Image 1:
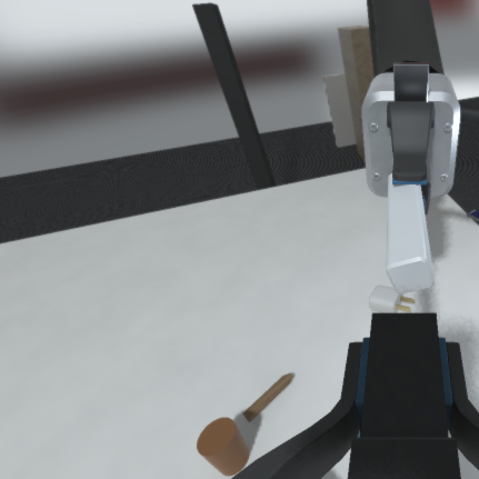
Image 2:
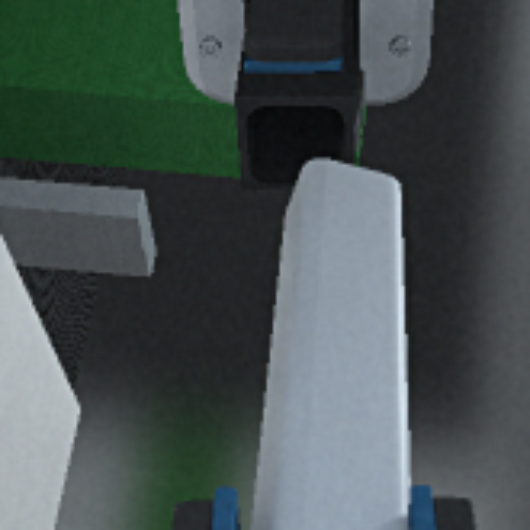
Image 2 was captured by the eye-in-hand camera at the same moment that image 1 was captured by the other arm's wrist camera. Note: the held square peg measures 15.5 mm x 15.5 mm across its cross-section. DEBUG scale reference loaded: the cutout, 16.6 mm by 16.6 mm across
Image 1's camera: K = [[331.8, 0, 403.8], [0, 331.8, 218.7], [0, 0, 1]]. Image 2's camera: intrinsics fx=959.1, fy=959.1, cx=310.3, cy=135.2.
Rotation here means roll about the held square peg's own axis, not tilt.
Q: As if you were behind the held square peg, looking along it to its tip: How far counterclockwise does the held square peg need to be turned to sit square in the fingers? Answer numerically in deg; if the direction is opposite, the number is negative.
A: 17
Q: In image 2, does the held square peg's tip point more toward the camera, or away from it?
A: Away
